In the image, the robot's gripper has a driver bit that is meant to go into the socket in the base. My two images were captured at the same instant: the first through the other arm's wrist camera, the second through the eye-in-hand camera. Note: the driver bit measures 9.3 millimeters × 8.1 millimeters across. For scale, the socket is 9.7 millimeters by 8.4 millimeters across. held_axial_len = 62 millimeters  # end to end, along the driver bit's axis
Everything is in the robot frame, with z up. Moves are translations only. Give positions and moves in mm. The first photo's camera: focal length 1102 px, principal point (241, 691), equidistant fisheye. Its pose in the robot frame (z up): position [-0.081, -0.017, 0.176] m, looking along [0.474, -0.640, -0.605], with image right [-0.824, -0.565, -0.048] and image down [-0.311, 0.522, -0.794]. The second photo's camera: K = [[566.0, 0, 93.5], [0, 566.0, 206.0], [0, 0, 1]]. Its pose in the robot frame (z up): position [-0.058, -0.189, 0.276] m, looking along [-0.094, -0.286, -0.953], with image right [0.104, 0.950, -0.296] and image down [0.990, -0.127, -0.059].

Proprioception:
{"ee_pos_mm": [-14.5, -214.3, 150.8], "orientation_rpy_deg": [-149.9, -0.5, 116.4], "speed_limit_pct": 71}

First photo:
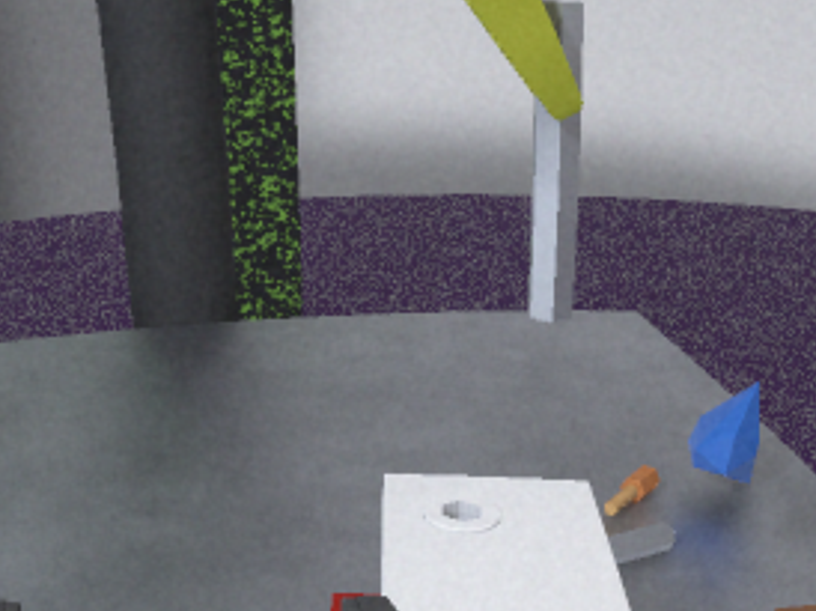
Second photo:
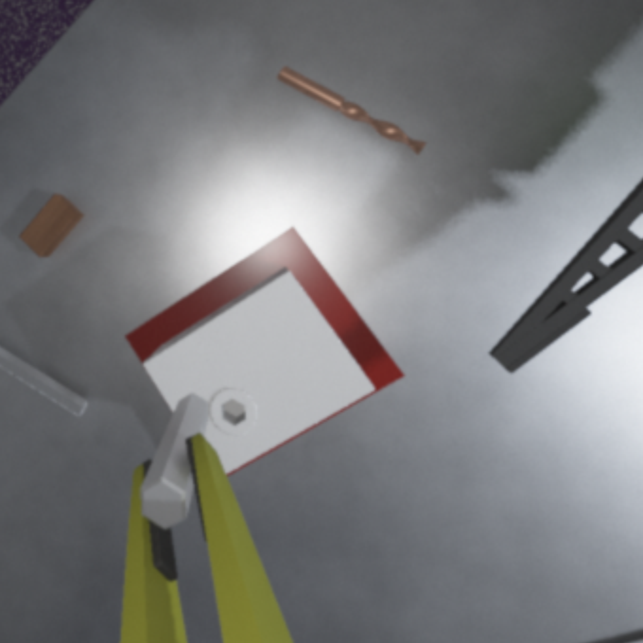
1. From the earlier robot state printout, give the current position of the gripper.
[-14.5, -214.3, 150.8]
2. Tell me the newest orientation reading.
[-149.9, -0.5, 116.4]
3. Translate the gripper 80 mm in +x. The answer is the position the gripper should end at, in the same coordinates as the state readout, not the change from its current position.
[65.5, -214.3, 150.8]
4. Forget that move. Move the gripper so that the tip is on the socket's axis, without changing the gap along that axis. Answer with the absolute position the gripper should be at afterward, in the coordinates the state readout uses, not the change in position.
[-1.0, -207.4, 150.8]
